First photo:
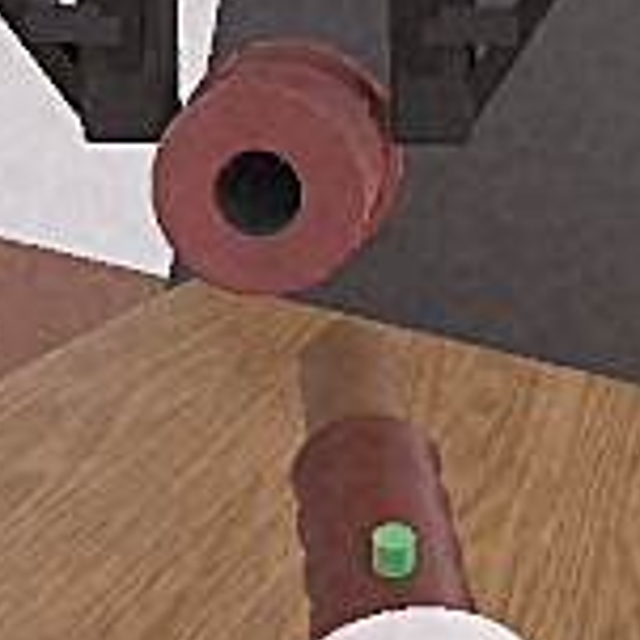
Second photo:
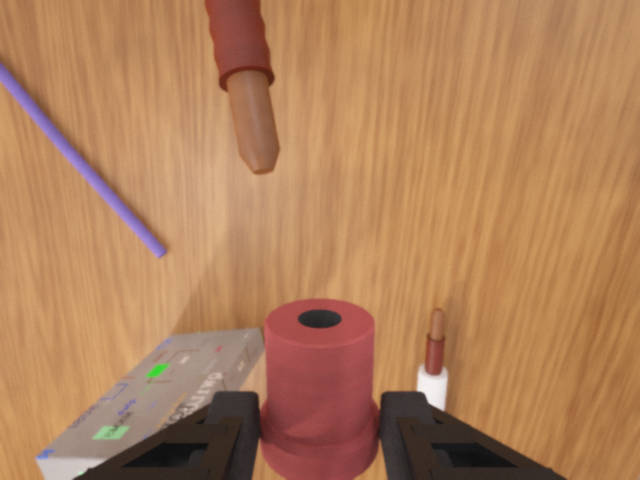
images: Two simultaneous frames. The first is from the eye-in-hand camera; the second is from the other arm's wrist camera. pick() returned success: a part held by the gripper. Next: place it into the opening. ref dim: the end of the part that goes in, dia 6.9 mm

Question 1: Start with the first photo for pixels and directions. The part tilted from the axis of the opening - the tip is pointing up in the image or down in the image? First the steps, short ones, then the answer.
Tip at (342, 339)
30 mm back along its center line: (393, 623)
If it were straight, that would be at (284, 486)
The difference has a component of 150.8 px down in the image
At about 16.5 px/mm, that's 150.8 / 16.5 = 9.1 mm
Its rear end leans asin(9.1 / 30) = 18° that way, so its tip points up in the image
Final answer: Up
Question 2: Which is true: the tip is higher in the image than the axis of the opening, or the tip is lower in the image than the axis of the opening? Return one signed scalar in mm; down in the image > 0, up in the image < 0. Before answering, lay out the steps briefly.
Tip at (342, 339), opening at (257, 193)
Gap along the axis ≈ 23.7 mm
Pushed straight in, it lands at (371, 265)
Its miss has a component of 71.7 px down in the image
Scale that way ≈ 11.6 px/mm
Offset = 71.7 / 11.6 = 6.2 mm
Final answer: 6.2
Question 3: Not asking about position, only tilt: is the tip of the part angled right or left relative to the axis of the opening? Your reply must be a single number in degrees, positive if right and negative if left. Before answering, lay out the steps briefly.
Tip at (342, 339)
30 mm back along its center line: (393, 623)
If it were straight, that would be at (284, 486)
The difference has a component of 99.9 px right
At about 17.98 px/mm, that's 99.9 / 17.98 = 5.6 mm
Its rear end leans asin(5.6 / 30) = 11° that way, so its tip points left
Final answer: -11
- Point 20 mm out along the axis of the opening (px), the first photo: (215, 243)
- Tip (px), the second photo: (263, 171)
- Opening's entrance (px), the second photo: (319, 318)
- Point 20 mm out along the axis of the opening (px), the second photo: (319, 198)
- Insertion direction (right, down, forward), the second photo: [0.00, 0.97, 0.23]
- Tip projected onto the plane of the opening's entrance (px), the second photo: (267, 303)
